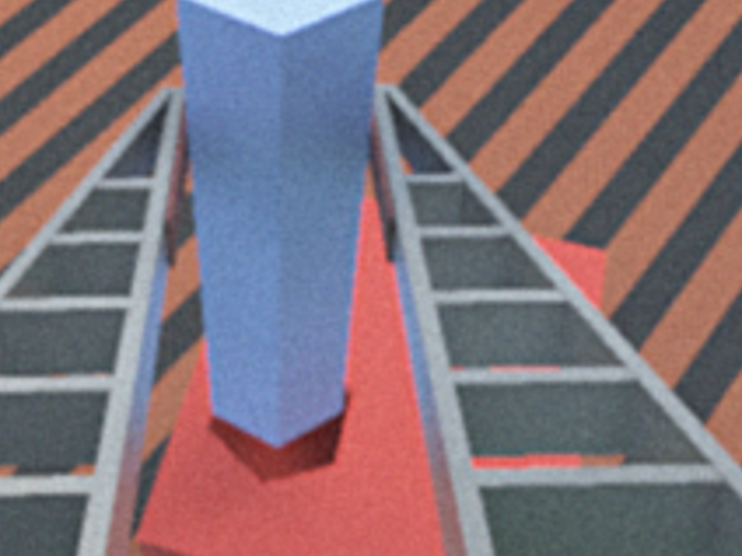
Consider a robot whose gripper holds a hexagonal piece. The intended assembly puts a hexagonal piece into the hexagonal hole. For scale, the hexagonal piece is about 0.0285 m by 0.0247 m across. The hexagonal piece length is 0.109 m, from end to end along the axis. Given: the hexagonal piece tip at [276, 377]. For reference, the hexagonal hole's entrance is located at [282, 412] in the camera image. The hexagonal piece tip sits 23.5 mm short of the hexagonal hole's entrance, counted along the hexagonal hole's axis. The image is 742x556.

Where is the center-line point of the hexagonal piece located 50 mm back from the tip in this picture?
[277, 228]
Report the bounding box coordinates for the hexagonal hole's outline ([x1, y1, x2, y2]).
[214, 349, 349, 479]
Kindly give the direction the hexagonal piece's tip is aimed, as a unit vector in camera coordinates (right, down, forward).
[-0.01, 0.66, 0.75]
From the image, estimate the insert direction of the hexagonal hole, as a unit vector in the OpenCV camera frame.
[0.02, 0.59, 0.81]
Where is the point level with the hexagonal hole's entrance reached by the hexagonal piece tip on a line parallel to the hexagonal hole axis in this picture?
[279, 421]
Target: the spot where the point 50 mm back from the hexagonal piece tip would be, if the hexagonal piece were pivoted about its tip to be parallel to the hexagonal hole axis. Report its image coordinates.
[267, 251]
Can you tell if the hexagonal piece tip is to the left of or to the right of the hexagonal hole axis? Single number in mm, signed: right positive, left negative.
-1
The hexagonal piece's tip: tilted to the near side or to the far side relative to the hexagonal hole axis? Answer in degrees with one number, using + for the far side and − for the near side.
-4.7
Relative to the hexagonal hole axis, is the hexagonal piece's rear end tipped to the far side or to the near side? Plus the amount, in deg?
Far side, 4.7 deg
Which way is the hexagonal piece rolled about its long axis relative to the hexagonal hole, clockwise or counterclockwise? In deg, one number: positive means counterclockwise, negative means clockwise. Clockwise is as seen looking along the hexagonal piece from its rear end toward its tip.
16.6
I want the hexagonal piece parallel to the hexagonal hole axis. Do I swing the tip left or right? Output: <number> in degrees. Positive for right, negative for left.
2.1
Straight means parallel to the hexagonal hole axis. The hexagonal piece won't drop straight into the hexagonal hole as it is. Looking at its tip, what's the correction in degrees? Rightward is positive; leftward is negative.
+2.1°
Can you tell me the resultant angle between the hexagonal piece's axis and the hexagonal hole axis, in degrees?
5.2 deg
